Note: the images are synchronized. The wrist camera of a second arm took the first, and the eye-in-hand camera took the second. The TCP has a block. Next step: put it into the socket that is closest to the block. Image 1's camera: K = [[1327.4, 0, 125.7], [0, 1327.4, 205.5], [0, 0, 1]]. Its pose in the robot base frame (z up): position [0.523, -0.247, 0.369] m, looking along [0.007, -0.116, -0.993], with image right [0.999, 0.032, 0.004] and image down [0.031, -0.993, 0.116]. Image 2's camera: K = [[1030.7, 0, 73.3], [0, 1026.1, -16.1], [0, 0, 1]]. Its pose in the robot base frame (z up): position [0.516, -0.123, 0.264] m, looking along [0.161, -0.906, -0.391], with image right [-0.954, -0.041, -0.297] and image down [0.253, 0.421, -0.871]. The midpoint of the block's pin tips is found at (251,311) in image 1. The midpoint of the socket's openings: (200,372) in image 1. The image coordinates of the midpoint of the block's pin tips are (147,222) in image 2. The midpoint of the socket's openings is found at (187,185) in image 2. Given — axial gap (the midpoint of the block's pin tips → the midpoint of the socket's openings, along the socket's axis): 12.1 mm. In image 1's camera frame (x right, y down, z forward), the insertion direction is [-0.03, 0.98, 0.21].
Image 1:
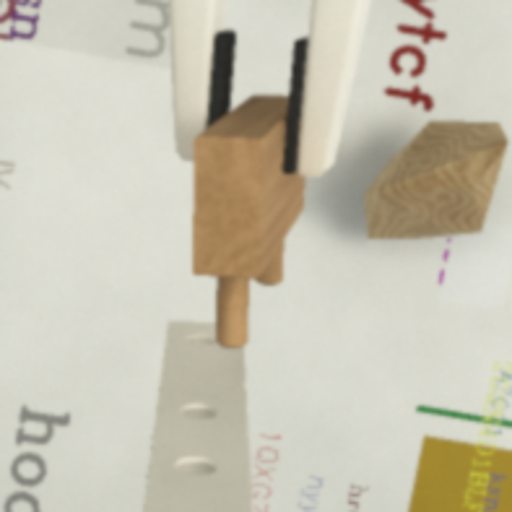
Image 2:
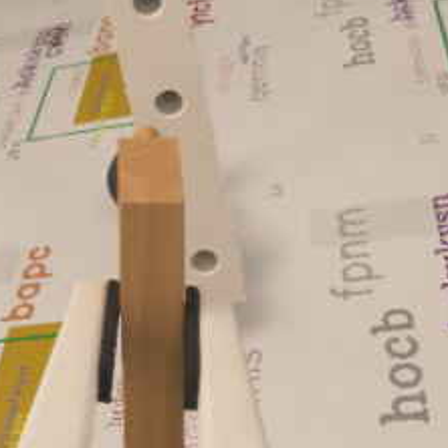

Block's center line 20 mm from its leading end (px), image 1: (254,202)
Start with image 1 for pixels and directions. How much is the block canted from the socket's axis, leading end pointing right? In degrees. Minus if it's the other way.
1.5
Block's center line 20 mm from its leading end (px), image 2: (150,281)
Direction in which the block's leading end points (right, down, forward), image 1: [0.00, 0.98, 0.21]
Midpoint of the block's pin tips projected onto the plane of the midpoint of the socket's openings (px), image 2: (147,191)
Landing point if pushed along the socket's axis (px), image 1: (248,375)
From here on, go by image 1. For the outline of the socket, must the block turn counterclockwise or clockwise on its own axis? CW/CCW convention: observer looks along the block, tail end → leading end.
Counterclockwise
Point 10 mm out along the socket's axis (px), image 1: (203,319)
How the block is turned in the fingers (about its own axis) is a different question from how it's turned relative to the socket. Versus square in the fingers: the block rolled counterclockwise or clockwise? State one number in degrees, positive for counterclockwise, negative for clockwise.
3.2
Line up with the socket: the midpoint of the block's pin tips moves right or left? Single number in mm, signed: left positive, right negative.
8.6
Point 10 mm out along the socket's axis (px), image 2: (189,210)
